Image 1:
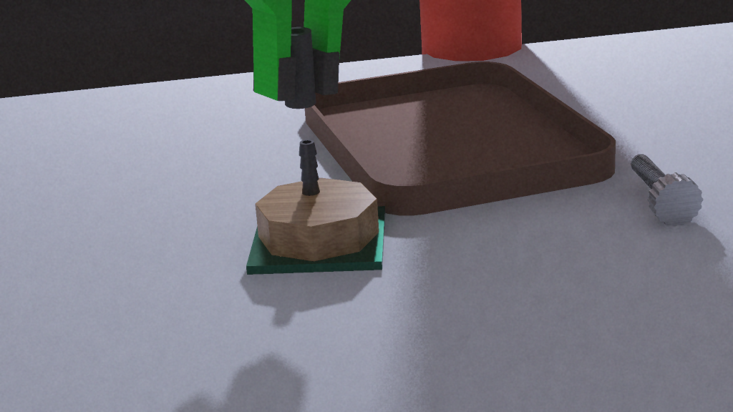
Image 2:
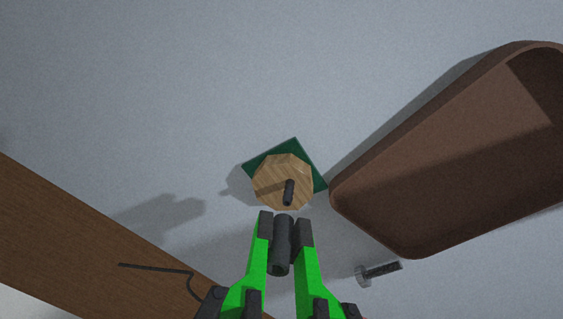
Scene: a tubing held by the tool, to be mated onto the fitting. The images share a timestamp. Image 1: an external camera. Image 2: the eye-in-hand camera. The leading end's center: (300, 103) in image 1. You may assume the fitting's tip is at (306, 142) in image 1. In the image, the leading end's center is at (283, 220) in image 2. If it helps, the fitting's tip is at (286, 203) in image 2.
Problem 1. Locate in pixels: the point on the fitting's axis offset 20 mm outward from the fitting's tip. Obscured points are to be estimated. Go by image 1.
(303, 102)

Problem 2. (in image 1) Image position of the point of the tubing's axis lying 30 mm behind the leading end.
(296, 42)

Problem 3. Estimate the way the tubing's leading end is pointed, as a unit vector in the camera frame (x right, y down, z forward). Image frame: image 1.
[0.05, 0.91, 0.40]

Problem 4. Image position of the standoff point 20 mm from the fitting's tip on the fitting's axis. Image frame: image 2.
(283, 223)

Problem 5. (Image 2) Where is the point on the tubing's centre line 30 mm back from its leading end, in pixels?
(277, 261)

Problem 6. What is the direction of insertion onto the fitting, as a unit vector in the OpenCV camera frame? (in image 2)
[0.14, -0.53, 0.84]

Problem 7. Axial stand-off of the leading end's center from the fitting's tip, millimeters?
18.8 mm

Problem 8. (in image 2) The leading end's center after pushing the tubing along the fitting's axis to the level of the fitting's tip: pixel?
(286, 201)

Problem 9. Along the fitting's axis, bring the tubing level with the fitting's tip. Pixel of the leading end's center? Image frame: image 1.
(303, 141)
